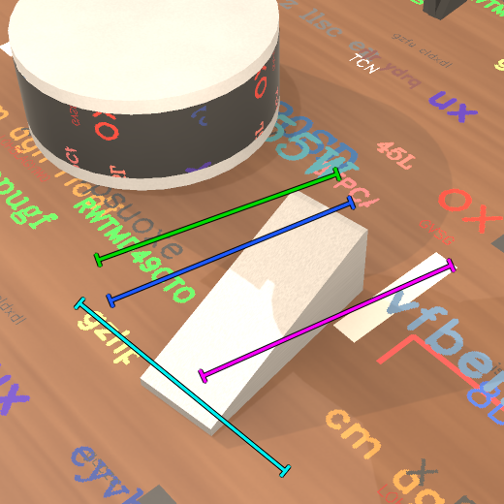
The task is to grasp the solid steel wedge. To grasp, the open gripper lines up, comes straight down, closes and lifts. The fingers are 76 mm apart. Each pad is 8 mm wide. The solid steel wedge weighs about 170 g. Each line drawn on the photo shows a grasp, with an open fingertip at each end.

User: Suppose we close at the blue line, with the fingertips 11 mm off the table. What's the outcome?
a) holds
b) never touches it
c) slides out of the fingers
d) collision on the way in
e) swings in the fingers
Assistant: c
